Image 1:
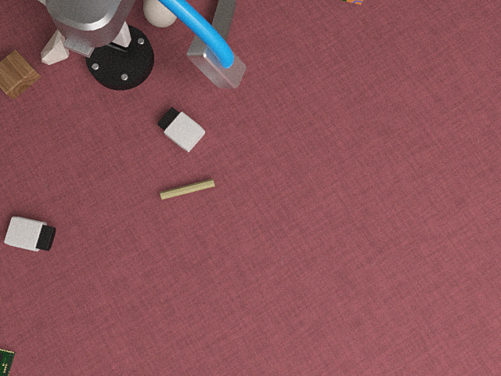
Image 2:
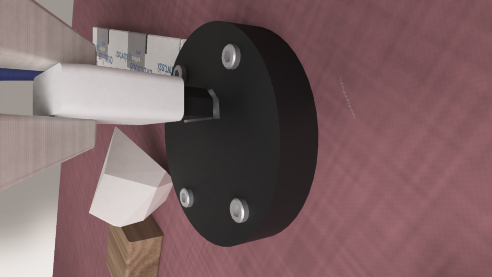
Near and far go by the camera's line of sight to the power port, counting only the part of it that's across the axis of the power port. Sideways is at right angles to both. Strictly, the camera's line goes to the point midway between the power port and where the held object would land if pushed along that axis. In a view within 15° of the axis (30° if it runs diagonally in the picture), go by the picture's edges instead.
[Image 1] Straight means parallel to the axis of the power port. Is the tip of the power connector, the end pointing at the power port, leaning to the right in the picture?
No
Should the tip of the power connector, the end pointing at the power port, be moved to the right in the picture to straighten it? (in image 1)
Yes
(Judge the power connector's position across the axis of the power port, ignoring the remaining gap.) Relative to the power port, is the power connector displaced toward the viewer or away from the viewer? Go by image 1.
Toward the viewer
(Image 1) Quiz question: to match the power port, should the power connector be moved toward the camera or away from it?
Away from it
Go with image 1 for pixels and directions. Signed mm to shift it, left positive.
0.8 mm
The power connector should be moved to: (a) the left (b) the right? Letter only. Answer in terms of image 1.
a
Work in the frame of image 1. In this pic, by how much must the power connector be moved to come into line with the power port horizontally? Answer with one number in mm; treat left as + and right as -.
+0.8 mm
